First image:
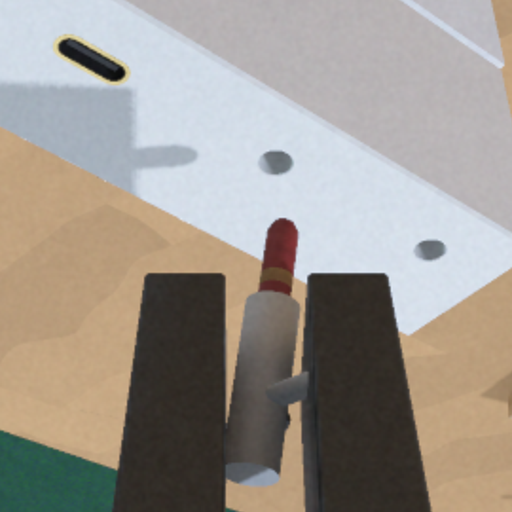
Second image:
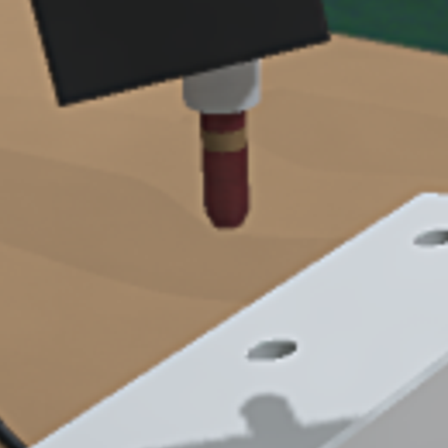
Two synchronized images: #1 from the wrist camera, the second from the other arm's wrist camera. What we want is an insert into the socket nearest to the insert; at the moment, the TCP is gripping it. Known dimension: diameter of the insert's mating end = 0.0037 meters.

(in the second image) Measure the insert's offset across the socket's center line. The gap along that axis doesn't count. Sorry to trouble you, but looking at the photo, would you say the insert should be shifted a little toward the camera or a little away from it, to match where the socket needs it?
toward
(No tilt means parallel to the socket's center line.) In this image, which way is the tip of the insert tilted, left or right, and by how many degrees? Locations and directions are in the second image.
Left, 8 degrees
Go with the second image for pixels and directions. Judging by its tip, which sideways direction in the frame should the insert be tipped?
Right
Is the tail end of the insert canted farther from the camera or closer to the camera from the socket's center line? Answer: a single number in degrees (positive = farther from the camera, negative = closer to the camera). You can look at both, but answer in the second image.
-8
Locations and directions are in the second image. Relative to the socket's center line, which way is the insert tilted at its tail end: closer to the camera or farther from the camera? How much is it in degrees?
Closer, 8°
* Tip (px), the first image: (284, 224)
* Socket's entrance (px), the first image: (275, 163)
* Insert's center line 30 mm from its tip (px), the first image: (251, 463)
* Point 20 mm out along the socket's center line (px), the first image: (279, 290)
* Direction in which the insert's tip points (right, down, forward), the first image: [0.13, -0.84, 0.53]
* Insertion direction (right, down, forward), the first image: [0.00, -0.76, 0.65]
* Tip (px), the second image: (227, 223)
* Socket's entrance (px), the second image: (271, 350)
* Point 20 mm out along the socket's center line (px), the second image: (227, 122)
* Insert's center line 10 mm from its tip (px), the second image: (222, 110)
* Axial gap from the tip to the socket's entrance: 11.4 mm
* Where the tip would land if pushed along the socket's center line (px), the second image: (252, 350)
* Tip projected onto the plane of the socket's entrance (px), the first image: (281, 154)
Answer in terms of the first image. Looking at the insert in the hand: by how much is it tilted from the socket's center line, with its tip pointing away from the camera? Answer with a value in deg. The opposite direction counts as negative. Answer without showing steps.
-7
